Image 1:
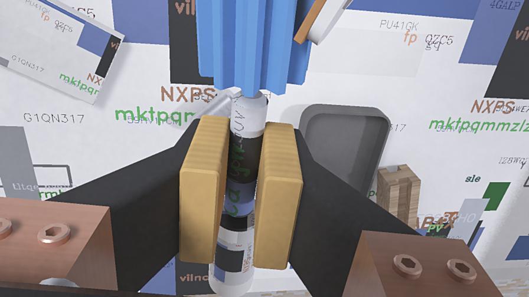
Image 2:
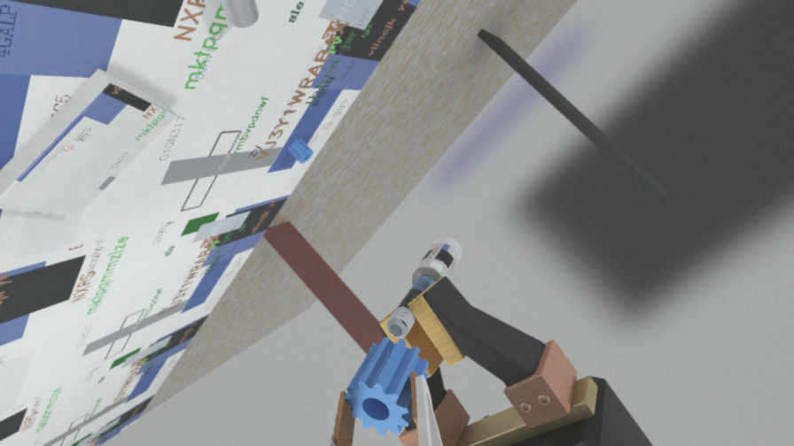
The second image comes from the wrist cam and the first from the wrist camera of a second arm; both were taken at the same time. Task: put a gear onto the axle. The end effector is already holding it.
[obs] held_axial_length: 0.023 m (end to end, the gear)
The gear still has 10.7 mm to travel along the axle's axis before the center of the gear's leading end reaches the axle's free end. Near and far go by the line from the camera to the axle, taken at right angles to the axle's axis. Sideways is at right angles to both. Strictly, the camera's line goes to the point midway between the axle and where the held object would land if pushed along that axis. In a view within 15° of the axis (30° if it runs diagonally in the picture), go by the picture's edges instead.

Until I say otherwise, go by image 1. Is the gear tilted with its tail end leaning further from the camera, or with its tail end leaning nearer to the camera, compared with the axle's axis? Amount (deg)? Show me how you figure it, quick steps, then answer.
Leading end at [253, 67]
10 mm back along its center line: [256, 22]
If it were straight, that would be at [258, 21]
The difference has a component of 1.0 px nearer to the camera
At about 1.64 px/mm, that's 1.0 / 1.64 = 0.6 mm
Its tail end leans asin(0.6 / 10) = 3° that way, so its leading end points further from the camera
=> nearer, 3°
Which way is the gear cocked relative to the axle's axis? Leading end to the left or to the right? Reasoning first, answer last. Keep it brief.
Leading end at [253, 67]
10 mm back along its center line: [256, 22]
If it were straight, that would be at [258, 21]
The difference has a component of 2.3 px to the left
At about 5.02 px/mm, that's 2.3 / 5.02 = 0.5 mm
Its tail end leans asin(0.5 / 10) = 3° that way, so its leading end points to the right
=> right
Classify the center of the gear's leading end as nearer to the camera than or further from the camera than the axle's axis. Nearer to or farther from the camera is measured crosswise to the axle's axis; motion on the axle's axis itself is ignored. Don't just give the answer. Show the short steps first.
Image 1: leading end at [253, 67], axle at [251, 93]
Image 2: leading end at [399, 362], axle at [395, 330]
Let g be the gap along the axis, d the offset away from image 1's camera, and s the offset to the right in image 1
s ≈ -0.1 mm
In image 1 it looks 5.5 mm out along the axis: 0.88 g + 0.48 d = 5.5
In image 2 it looks 7.5 mm across the axis (right is positive): -0.94 d + 0.35 s = 7.5
Solving: g = 10.6 mm, d = -8.0 mm
=> nearer
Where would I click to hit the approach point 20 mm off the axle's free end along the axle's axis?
[260, 12]
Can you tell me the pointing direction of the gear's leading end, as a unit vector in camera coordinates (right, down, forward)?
[-0.07, 0.75, 0.66]
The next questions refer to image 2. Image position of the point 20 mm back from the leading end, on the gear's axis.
[379, 402]
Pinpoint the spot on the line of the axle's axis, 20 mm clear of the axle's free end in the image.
[375, 361]
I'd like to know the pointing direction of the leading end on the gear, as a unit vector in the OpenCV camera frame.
[0.34, -0.42, 0.84]
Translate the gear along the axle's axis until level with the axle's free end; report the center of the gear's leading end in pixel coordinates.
[408, 346]
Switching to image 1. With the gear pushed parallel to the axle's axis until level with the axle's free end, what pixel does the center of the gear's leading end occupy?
[248, 109]
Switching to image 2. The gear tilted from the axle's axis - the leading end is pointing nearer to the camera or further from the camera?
nearer
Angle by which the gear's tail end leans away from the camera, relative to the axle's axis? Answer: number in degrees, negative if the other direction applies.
4
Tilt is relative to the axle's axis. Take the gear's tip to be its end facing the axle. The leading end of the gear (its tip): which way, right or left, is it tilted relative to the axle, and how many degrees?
Left, 2°
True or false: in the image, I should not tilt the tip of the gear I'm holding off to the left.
True
